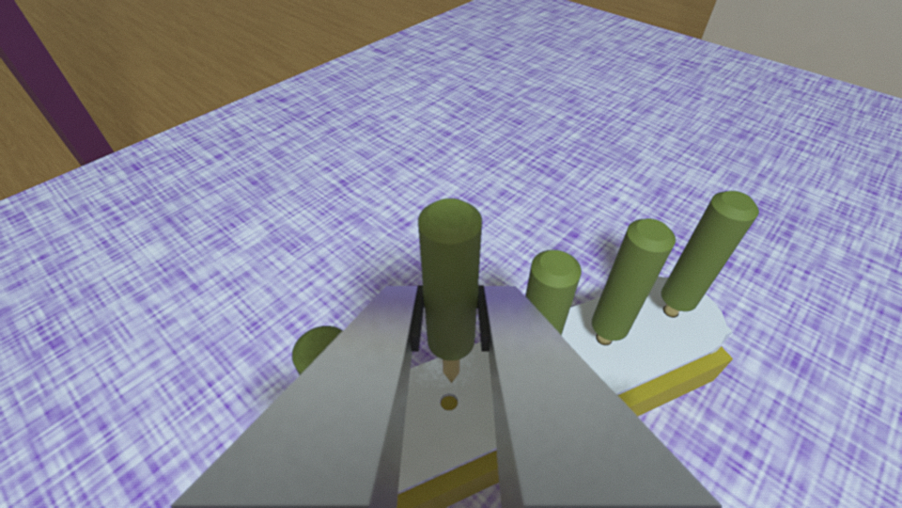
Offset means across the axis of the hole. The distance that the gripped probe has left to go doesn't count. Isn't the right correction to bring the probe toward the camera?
Yes

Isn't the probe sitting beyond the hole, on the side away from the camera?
Yes

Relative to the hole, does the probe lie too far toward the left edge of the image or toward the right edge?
It lies too far toward the right edge.

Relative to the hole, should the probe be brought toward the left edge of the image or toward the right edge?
It should be brought toward the left edge.

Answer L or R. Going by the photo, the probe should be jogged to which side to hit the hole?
L
